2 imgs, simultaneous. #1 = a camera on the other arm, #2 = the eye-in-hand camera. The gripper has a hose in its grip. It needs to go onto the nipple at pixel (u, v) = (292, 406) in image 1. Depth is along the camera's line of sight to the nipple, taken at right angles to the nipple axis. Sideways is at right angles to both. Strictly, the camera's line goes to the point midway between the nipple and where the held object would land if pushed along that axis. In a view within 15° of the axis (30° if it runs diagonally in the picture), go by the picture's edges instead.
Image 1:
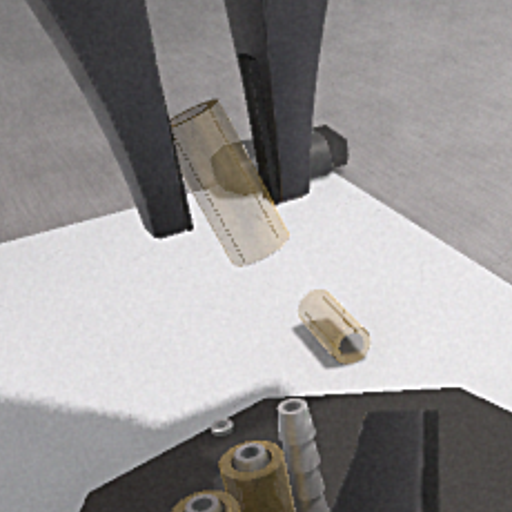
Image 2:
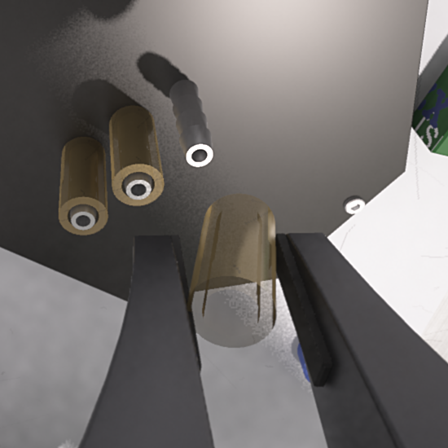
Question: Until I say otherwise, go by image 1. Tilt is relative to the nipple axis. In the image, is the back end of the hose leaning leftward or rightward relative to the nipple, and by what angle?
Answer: Leftward, 18°
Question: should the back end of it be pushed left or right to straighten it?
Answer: right
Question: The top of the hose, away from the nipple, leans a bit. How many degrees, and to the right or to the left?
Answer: 18° to the left
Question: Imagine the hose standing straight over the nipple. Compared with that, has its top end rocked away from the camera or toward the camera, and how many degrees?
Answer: Away from the camera, 7 degrees.
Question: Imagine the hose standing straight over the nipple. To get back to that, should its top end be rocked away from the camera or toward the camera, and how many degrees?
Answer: Toward the camera, 7 degrees.
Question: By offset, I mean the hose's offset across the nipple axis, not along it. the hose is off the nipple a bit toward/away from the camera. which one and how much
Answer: away, 6.3 mm
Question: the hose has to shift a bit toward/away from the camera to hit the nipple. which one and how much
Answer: toward, 6.3 mm
